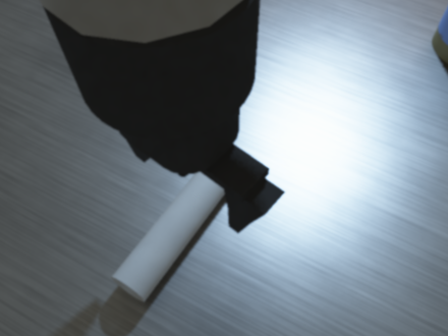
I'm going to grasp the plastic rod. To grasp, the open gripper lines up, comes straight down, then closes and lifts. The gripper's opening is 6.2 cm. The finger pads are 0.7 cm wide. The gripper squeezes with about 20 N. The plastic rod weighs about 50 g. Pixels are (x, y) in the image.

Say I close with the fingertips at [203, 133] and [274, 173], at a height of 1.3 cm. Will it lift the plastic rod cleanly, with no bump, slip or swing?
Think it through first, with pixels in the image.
Way in: clear.
Between the pads: nothing. They close 0.5 cm to the side of it.
Answer: No.
